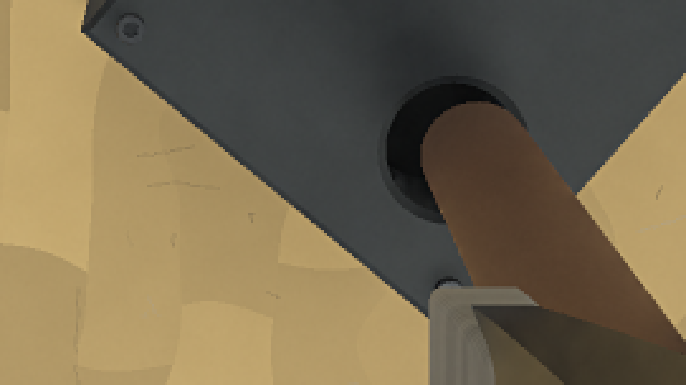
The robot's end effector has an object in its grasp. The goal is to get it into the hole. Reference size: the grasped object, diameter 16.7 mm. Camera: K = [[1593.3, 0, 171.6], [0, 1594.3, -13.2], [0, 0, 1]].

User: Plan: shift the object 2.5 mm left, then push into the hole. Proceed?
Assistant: Not yet. Swing the object's rear end 3 degrees right, pivoting on its tip. Then make that move, and guide it straight in.
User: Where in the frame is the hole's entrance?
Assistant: (454, 150)
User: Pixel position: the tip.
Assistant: (475, 155)
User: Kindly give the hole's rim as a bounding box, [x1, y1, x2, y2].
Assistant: [387, 84, 520, 215]
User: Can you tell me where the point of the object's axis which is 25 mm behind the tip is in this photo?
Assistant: (504, 203)
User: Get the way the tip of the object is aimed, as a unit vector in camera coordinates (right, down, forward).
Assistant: [0.03, -0.16, 0.99]
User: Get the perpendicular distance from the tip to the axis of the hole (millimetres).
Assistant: 2.5
